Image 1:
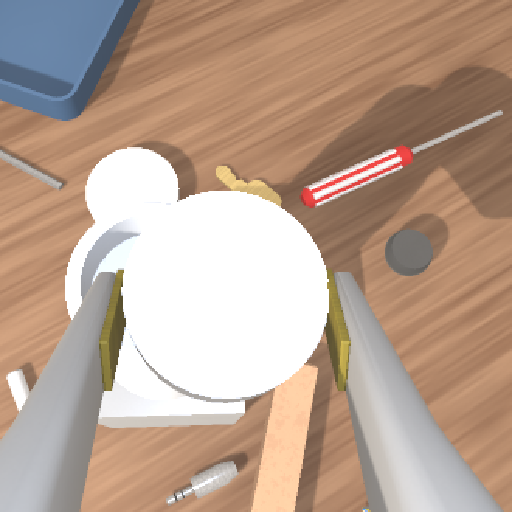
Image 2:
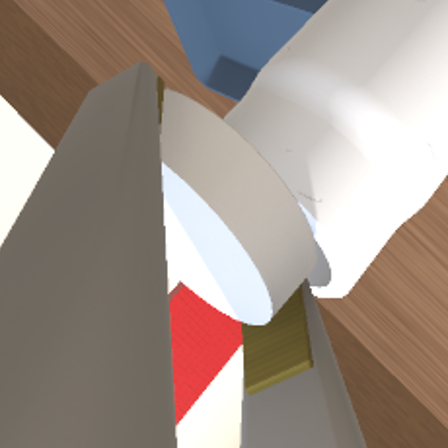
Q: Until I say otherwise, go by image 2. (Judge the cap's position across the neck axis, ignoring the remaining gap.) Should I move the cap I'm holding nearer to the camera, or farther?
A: I should move it farther.
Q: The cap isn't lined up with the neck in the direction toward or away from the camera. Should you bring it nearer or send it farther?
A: Farther
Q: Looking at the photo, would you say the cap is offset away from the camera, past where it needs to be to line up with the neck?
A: No
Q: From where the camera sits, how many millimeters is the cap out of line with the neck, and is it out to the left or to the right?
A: 13 mm, to the left
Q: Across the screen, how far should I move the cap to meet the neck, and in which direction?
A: 13 mm to the right
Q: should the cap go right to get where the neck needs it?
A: yes
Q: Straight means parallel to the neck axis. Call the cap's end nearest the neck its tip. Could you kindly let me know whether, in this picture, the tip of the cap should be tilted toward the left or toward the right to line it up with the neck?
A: The tip should be tilted toward the left.
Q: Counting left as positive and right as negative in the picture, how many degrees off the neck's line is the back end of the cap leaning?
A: 1.6°
